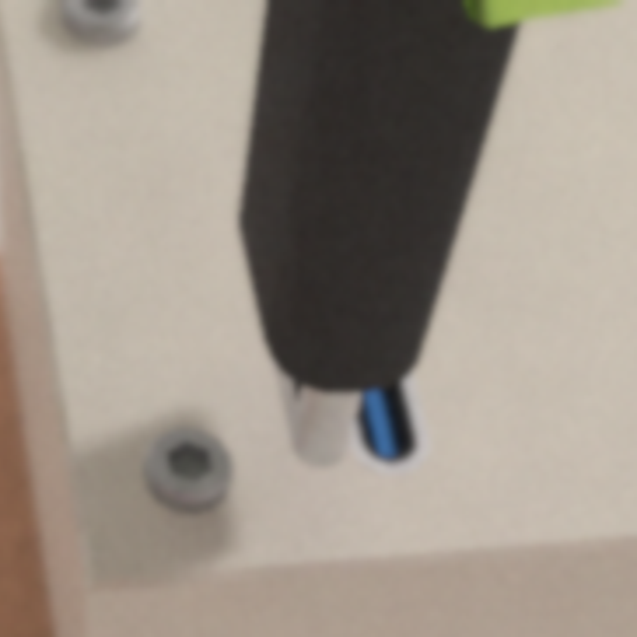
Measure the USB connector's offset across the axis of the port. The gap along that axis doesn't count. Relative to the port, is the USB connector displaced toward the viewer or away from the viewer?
Toward the viewer
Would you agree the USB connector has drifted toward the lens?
Yes
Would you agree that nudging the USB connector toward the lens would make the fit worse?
Yes
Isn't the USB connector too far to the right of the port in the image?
No
